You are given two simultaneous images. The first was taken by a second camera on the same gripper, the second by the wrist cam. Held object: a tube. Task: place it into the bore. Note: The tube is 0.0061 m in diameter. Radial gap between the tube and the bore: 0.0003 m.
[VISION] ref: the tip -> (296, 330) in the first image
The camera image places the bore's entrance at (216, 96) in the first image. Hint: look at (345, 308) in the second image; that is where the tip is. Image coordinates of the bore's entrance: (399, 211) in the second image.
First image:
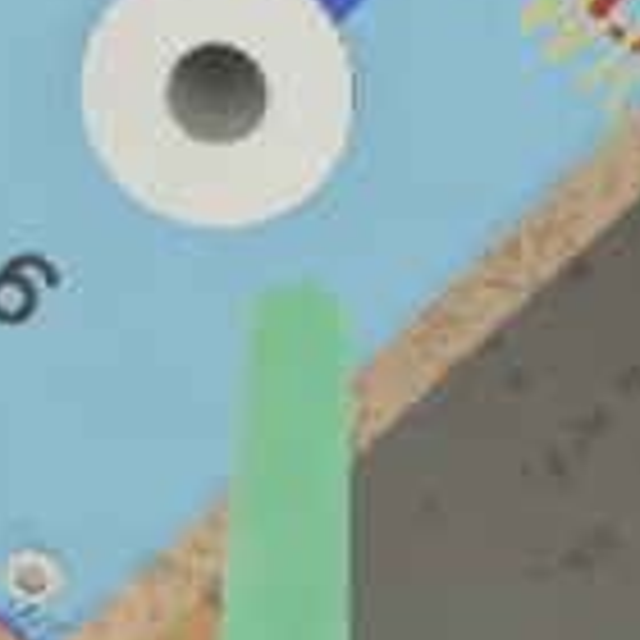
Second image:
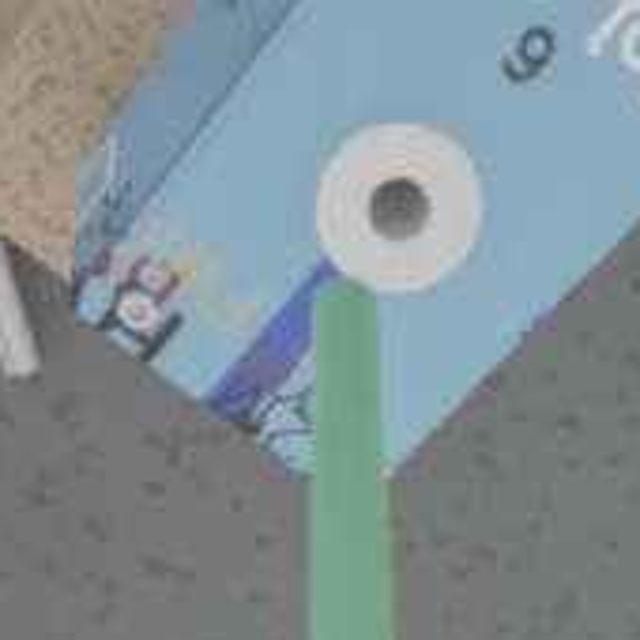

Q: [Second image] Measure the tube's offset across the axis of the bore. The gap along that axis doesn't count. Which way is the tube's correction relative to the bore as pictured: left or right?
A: Right
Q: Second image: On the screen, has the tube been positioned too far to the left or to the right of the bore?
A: It has been positioned too far to the left.
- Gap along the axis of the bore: 28 mm
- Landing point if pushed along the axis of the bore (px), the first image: (321, 174)
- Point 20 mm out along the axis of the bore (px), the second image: (414, 310)
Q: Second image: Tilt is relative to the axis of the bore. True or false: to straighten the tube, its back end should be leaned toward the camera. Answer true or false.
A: false
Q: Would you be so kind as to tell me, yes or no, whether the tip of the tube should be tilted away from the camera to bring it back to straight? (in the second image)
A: No
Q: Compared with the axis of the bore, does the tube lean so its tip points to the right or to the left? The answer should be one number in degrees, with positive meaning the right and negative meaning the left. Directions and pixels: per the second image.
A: 2
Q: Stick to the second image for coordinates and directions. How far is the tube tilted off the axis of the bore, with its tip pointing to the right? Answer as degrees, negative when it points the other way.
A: 2
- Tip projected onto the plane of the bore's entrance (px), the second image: (331, 166)
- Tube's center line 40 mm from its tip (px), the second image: (350, 564)
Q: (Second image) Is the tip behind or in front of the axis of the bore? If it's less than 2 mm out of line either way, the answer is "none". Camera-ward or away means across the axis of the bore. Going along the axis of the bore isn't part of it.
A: In front
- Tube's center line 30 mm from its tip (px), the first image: (286, 571)
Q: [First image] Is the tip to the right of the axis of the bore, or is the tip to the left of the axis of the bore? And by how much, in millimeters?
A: Right, 8 mm
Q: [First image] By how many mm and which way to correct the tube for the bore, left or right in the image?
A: 8 mm left
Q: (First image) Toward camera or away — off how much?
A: 4 mm away from the camera.
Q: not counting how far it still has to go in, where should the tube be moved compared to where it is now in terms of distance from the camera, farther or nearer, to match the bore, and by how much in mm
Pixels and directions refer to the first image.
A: nearer, 4 mm
